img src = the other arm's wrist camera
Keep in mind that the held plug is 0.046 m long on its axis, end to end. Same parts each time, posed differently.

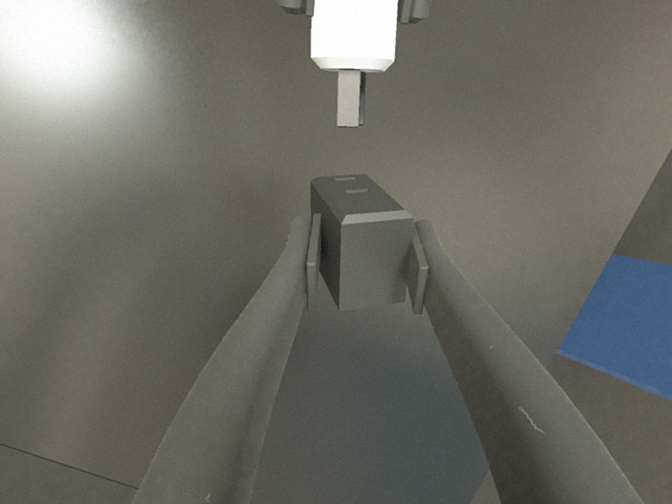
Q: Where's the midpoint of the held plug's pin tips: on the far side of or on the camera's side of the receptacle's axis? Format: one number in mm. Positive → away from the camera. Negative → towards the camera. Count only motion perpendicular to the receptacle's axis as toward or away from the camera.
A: 2.9
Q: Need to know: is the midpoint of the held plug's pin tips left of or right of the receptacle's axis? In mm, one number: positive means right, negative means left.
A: -0.9
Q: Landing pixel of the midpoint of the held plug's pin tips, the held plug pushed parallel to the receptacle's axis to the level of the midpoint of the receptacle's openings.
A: [349, 181]
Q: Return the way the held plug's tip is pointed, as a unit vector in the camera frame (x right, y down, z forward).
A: [-0.03, 0.95, 0.31]

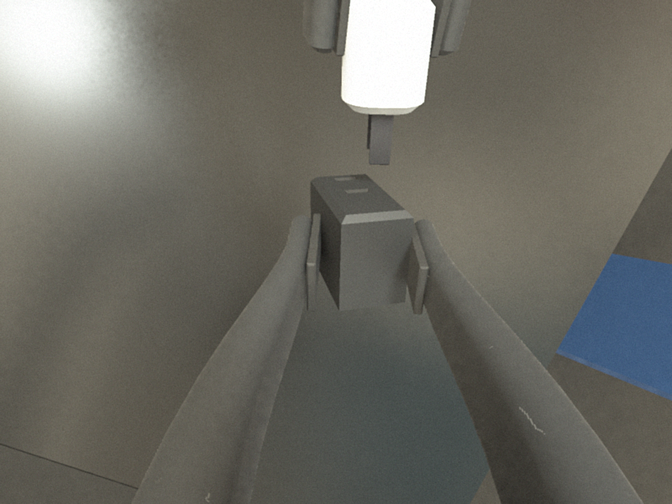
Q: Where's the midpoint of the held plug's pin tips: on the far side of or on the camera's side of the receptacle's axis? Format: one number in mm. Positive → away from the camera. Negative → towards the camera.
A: 2.8
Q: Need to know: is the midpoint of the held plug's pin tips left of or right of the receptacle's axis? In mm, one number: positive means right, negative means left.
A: 7.8
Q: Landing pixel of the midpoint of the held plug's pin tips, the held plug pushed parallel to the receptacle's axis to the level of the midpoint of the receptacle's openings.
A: [375, 183]
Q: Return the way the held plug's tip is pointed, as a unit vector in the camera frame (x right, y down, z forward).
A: [-0.02, 0.83, 0.56]

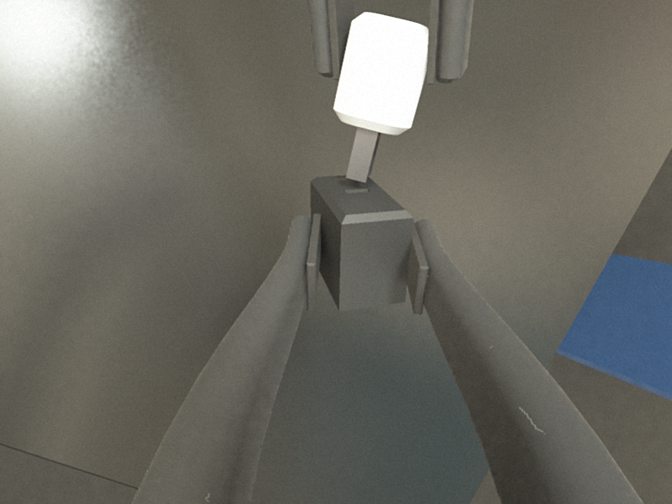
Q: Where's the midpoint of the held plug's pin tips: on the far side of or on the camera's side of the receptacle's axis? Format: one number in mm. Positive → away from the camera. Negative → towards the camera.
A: 0.4
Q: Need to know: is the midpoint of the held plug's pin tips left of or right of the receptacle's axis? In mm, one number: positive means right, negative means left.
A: 2.1
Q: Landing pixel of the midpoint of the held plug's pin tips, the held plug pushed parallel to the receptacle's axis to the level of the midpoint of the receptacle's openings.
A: [358, 184]
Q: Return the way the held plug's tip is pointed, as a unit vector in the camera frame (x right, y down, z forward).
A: [-0.22, 0.90, 0.38]

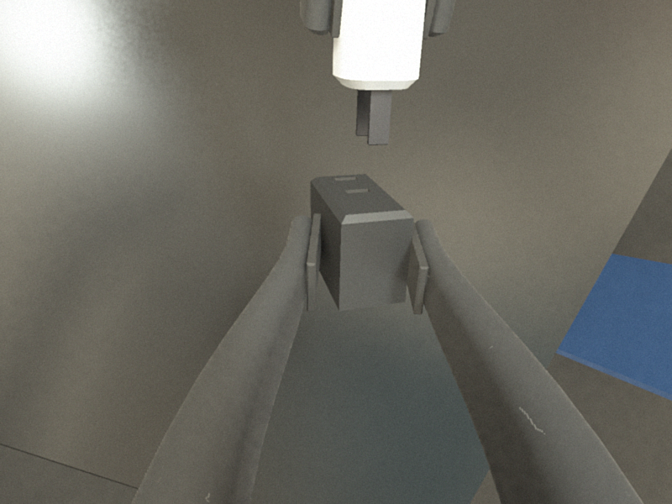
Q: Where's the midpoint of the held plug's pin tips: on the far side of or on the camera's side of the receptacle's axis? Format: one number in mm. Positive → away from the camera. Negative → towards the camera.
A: 3.8
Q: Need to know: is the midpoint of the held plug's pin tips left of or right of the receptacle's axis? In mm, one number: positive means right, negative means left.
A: 5.6
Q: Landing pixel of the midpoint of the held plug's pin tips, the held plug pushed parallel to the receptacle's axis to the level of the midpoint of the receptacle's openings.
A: [369, 181]
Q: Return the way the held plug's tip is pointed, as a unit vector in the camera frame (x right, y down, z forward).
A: [-0.02, 0.90, 0.44]

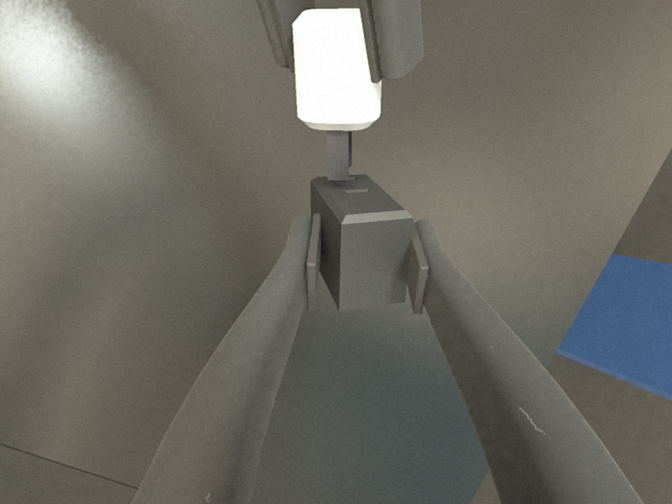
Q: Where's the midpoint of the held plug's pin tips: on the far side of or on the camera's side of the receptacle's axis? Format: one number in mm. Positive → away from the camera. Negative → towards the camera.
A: -0.9
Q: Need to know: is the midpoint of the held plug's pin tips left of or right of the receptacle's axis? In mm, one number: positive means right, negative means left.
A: -3.9
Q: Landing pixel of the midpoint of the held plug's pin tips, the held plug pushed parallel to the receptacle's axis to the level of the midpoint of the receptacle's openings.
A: [339, 185]
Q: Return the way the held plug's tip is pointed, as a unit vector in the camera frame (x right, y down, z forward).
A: [0.01, 0.86, 0.51]

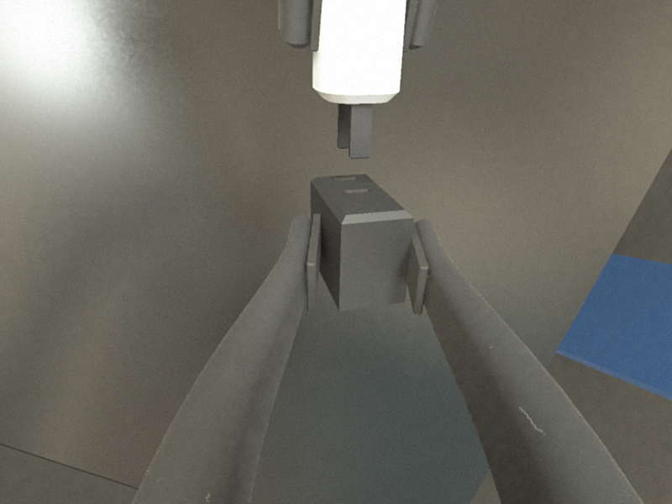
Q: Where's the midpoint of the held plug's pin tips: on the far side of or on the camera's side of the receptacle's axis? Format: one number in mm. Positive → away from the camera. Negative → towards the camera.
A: 0.0
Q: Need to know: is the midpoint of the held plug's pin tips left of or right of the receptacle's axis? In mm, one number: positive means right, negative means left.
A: 0.0
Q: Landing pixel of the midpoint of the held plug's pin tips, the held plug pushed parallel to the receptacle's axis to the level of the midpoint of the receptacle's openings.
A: [351, 184]
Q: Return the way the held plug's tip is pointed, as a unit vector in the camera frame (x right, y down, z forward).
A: [-0.02, 0.90, 0.44]

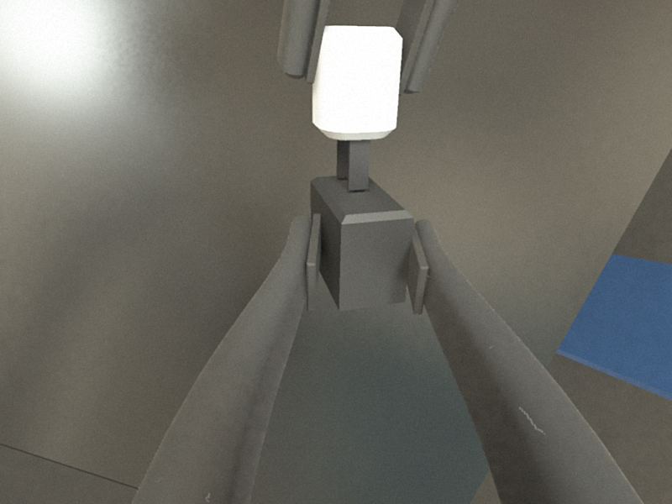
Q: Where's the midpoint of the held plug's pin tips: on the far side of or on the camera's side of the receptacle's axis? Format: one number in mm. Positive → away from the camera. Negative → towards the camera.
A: 0.3
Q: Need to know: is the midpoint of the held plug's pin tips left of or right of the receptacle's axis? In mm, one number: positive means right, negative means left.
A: -0.1
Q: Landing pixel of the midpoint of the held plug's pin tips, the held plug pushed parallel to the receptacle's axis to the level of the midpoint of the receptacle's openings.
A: [351, 184]
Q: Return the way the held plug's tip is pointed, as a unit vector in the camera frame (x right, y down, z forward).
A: [-0.02, 0.90, 0.44]

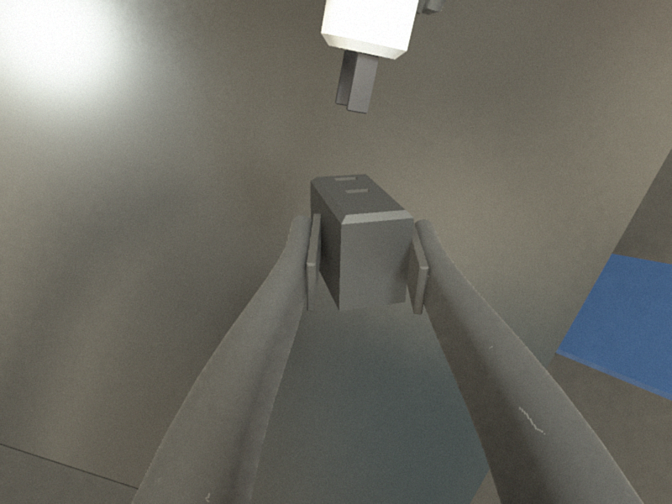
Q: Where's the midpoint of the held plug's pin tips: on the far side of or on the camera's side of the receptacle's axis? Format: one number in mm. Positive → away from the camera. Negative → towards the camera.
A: 4.2
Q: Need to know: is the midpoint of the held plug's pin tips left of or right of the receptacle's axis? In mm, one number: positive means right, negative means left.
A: -1.3
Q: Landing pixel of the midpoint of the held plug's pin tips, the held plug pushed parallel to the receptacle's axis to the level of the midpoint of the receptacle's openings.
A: [348, 180]
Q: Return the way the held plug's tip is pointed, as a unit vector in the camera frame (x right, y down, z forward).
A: [-0.19, 0.90, 0.39]
